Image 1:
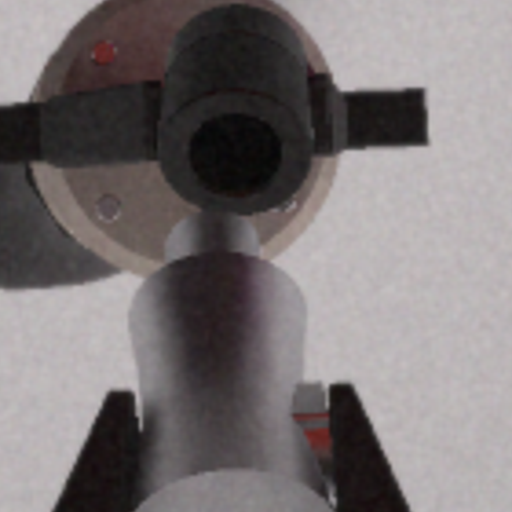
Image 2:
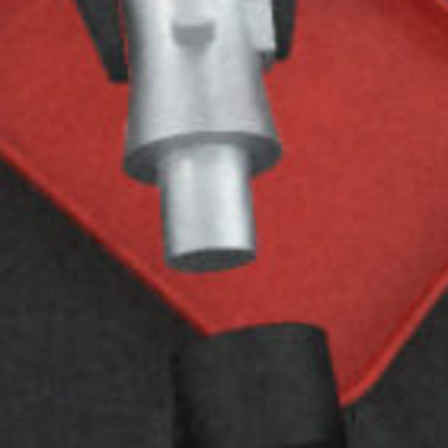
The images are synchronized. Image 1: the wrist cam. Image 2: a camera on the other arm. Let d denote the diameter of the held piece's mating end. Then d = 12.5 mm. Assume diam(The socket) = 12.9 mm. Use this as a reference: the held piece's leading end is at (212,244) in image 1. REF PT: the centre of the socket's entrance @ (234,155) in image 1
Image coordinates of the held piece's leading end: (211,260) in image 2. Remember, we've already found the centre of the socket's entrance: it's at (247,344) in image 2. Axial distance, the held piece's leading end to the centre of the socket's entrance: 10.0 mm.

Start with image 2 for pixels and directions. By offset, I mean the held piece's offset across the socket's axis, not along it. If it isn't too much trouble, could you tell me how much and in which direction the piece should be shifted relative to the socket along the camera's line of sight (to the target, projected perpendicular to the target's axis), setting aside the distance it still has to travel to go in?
7.2 mm away from the camera
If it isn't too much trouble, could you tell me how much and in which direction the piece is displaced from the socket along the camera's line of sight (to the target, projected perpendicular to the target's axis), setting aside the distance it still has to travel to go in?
7.2 mm toward the camera
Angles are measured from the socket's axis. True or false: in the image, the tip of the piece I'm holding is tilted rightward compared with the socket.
False
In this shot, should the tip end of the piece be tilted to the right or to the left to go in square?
It should be tilted to the right.
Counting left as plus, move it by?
-2.9 mm
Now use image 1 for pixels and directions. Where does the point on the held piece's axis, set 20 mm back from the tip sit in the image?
(220,357)
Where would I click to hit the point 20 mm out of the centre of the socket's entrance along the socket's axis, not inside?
(233,251)
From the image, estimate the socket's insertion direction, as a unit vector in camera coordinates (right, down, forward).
[0.05, -0.48, 0.88]
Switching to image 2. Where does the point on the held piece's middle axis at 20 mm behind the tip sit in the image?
(199,120)
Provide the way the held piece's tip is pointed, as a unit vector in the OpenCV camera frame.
[0.10, 0.90, -0.42]
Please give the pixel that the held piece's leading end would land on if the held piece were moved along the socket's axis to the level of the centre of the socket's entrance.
(223,336)
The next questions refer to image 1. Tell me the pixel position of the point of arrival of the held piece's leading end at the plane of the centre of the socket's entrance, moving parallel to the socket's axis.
(214,197)
